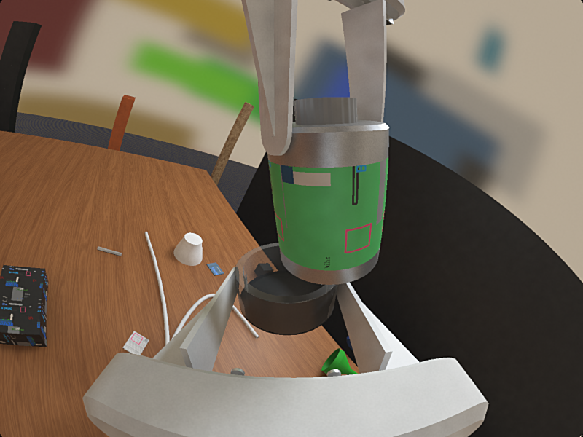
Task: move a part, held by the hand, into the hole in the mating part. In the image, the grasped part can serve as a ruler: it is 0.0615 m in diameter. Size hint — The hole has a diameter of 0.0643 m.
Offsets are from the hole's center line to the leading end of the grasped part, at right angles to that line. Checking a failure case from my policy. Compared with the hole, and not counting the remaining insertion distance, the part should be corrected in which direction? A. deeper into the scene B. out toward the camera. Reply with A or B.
A

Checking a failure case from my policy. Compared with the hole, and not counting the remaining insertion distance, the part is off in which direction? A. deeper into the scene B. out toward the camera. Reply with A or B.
B

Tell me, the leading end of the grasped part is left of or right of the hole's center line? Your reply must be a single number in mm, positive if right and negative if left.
27.9

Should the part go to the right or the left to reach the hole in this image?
The left

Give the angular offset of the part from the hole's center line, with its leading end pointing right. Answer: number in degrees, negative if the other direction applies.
6

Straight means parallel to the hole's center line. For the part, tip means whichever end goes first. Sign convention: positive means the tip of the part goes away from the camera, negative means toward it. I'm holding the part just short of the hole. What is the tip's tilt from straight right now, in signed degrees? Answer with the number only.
5

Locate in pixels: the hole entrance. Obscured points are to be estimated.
(287, 266)

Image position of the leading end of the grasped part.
(329, 252)

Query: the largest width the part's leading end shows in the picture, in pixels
90 px

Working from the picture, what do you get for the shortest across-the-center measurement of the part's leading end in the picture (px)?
55 px

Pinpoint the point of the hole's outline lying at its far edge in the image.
(291, 245)

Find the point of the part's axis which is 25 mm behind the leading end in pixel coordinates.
(329, 217)

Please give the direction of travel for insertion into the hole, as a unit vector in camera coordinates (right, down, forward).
[-0.02, 0.93, 0.38]

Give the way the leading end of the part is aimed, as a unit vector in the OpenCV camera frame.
[0.09, 0.89, 0.46]

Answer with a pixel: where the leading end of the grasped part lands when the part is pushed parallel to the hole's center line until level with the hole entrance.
(326, 279)
